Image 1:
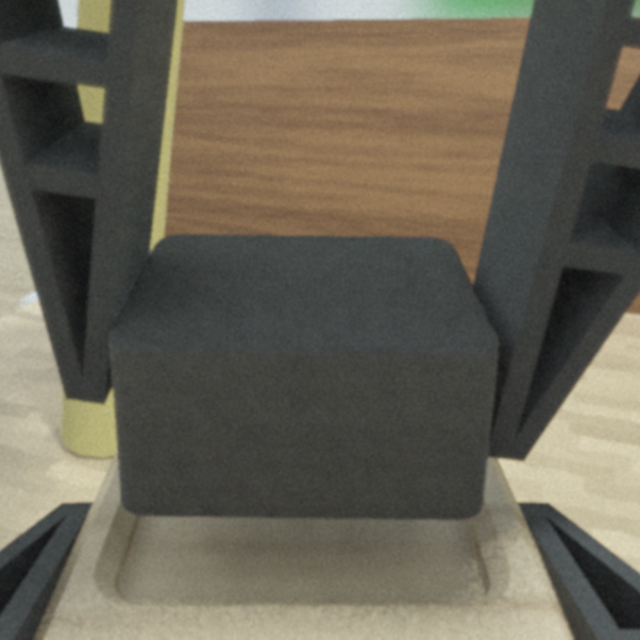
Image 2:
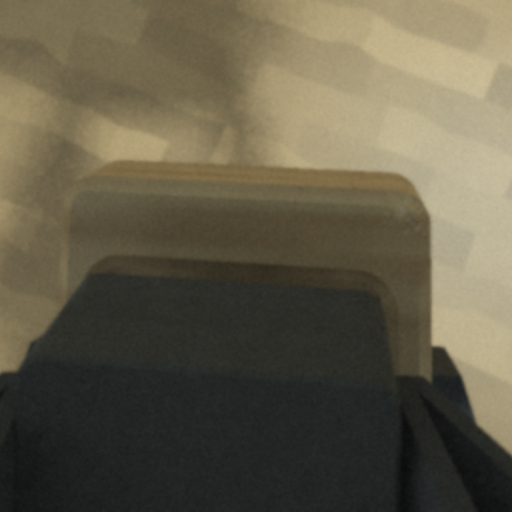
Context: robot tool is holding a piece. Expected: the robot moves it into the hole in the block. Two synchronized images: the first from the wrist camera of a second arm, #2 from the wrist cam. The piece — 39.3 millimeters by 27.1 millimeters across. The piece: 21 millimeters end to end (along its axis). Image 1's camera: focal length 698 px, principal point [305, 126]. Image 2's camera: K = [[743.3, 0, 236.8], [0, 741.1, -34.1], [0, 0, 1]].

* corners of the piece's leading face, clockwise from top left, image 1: [167, 367], [439, 371], [483, 520], [119, 516]
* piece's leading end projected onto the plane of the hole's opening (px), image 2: [233, 361]
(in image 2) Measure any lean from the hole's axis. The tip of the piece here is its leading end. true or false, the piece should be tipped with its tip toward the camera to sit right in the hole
false
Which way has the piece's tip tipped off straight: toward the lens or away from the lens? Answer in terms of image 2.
Toward the lens, by 6.0°.
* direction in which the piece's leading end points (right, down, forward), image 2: [0.12, -0.02, 0.99]
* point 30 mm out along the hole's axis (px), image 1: [302, 259]
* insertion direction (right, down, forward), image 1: [0.00, 0.99, 0.15]
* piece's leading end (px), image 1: [302, 432]
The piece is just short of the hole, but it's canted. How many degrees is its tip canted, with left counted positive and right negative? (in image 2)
+2.3°
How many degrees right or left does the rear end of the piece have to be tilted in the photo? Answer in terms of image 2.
2.3° left.
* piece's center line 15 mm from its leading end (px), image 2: [208, 465]
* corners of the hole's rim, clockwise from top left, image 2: [95, 267], [383, 286], [382, 505], [87, 475]
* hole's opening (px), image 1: [302, 497]
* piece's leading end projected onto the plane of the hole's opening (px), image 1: [302, 483]
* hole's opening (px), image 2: [233, 382]
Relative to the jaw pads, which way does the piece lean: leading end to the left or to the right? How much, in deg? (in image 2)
7.9° right
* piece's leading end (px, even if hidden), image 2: [226, 384]
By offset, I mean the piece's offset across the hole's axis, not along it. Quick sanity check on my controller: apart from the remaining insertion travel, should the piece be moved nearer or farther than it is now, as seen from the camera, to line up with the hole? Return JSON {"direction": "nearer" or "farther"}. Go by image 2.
{"direction": "farther"}
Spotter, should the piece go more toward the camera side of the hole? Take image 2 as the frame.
No
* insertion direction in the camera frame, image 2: [0.13, 0.09, 0.99]
